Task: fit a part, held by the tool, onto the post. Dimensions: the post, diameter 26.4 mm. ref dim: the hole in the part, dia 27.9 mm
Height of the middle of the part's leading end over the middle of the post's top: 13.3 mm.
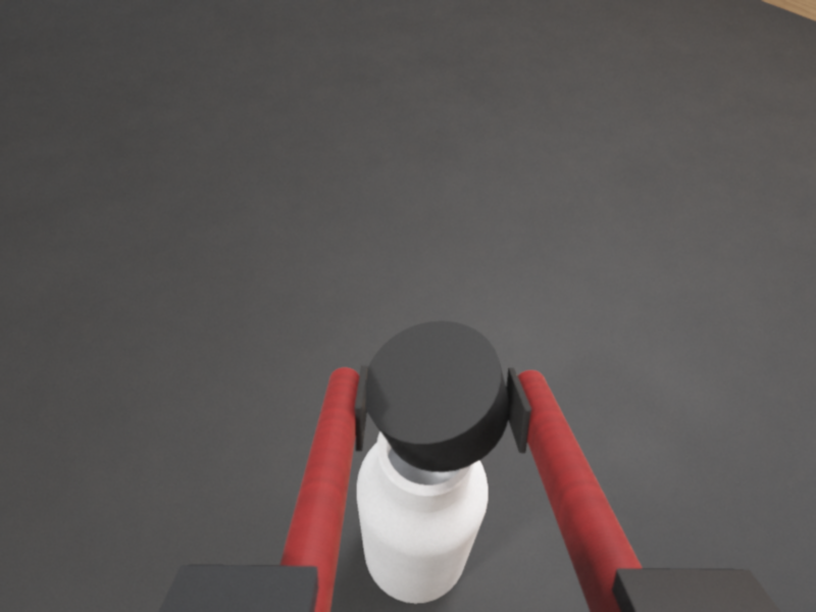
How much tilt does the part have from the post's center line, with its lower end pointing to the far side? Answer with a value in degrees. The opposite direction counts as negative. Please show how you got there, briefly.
Lower end at (444, 410)
10 mm back along its center line: (435, 390)
If it were straight, that would be at (448, 388)
The difference has a component of 2.0 px to the near side
At about 3.63 px/mm, that's 2.0 / 3.63 = 0.6 mm
Its upper end leans asin(0.6 / 10) = 3° that way, so its lower end points to the far side
Final answer: 3
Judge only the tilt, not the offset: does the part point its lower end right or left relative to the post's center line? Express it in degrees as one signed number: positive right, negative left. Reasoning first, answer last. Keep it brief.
Lower end at (444, 410)
10 mm back along its center line: (435, 390)
If it were straight, that would be at (448, 388)
The difference has a component of 12.2 px left
At about 4.26 px/mm, that's 12.2 / 4.26 = 2.9 mm
Its upper end leans asin(2.9 / 10) = 17° that way, so its lower end points right
Final answer: 17
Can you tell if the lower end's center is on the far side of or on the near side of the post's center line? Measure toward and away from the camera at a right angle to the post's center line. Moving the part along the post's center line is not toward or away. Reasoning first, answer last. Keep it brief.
Lower end at (444, 410), post at (426, 445)
Gap along the axis ≈ 13.3 mm
Pushed straight on, it lands at (441, 435)
Its miss has a component of 12.4 px to the far side
Scale that way ≈ 3.44 px/mm
Offset = 12.4 / 3.44 = 3.6 mm
Final answer: Far side
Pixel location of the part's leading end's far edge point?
(450, 356)
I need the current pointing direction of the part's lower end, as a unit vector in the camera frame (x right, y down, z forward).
[0.27, 0.63, 0.73]
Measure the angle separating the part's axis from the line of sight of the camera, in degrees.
31
